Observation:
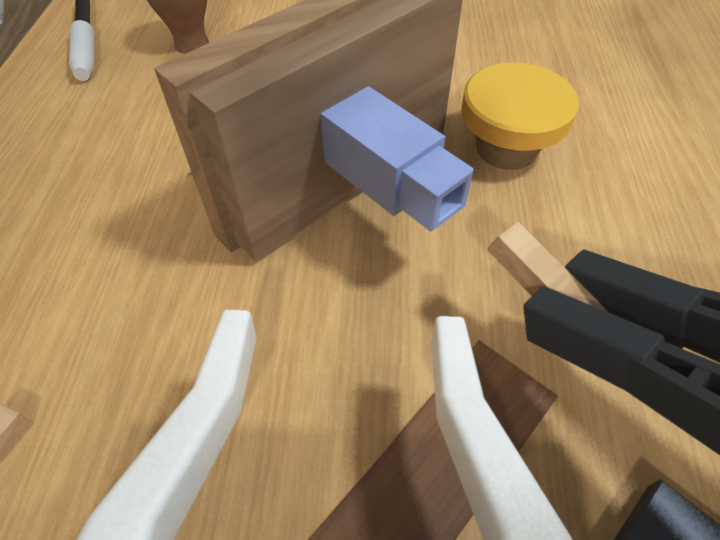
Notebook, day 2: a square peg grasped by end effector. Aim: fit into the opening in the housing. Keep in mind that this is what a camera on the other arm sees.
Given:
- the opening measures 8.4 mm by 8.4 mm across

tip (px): (501, 234)
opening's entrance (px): (452, 201)
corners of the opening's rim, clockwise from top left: (443, 198), (465, 181), (461, 204), (439, 220)
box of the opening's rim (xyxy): [439, 181, 465, 220]
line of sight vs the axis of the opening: 67°
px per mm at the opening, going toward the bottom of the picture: 4.0
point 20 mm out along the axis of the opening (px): (514, 246)
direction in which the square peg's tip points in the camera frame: [-0.65, -0.73, 0.22]
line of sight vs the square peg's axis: 85°
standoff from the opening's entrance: 14.8 mm
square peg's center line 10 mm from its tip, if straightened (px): (534, 258)
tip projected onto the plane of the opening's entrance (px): (457, 203)
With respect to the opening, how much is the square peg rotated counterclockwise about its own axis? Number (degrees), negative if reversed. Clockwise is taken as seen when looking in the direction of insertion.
0
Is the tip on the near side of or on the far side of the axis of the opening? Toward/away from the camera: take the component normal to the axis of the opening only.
far side
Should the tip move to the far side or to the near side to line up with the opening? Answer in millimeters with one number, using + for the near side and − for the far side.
3.0
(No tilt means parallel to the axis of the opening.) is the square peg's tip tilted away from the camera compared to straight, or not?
no
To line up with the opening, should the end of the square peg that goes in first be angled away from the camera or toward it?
away
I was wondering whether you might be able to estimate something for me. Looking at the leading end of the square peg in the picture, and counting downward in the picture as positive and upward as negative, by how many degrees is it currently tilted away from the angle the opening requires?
-10°
